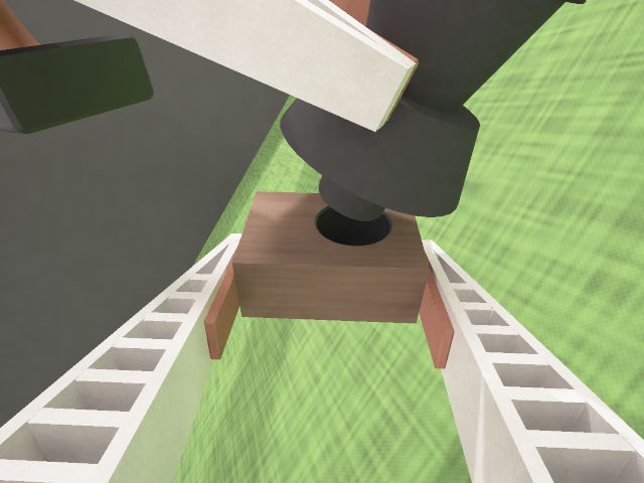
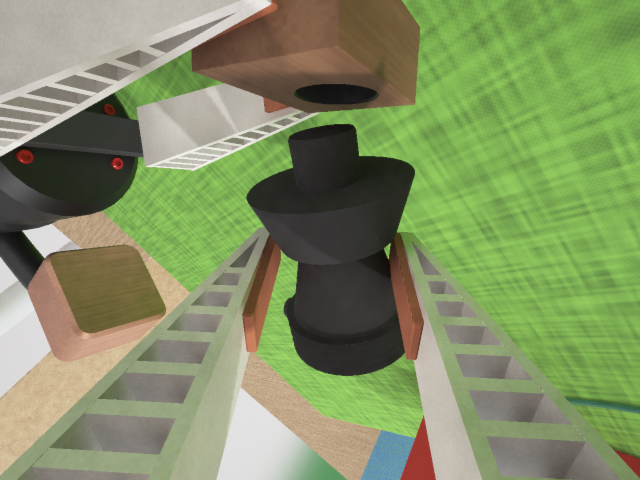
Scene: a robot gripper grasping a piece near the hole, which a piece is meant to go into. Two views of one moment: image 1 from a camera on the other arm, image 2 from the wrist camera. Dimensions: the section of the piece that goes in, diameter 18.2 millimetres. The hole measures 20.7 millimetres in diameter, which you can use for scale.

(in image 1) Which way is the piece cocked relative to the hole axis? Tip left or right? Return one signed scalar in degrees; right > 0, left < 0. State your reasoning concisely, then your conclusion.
Tip at (349, 200)
30 mm back along its center line: (407, 87)
If it were straight, that would be at (357, 77)
The difference has a component of 50.9 px right
At about 4.74 px/mm, that's 50.9 / 4.74 = 10.7 mm
Its rear end leans asin(10.7 / 30) = 21° that way, so its tip points left
So: -21

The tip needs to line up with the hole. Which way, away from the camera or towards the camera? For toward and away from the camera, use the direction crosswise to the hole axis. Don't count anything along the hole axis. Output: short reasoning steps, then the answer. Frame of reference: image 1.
Image 1: tip at (349, 200), hole at (353, 222)
Image 2: tip at (321, 131), hole at (336, 95)
Let g be the gap along the axis, d the offset away from image 1's camera, and s the offset to the right in image 1
s ≈ -1.4 mm
In image 1 it looks 5.6 mm out along the axis: 0.83 g + 0.56 d = 5.6
In image 2 it looks -3.5 mm across the axis (right is positive): 0.92 d + 0.4 s = -3.5
Solving: g = 8.9 mm, d = -3.2 mm
So: away

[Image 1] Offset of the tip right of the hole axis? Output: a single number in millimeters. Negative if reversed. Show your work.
Tip at (349, 200), hole at (353, 222)
Gap along the axis ≈ 9.0 mm
Pushed straight in, it lands at (347, 228)
Its miss has a component of 5.1 px left
Scale that way ≈ 3.6 px/mm
Offset = 5.1 / 3.6 = 1.4 mm
So: -1.4

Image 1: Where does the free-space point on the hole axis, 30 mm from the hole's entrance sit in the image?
(361, 115)

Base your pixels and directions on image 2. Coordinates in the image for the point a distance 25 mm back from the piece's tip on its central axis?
(334, 218)

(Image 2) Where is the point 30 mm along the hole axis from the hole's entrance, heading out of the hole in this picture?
(332, 212)

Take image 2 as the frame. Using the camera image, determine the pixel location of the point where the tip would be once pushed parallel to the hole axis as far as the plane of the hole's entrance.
(322, 95)
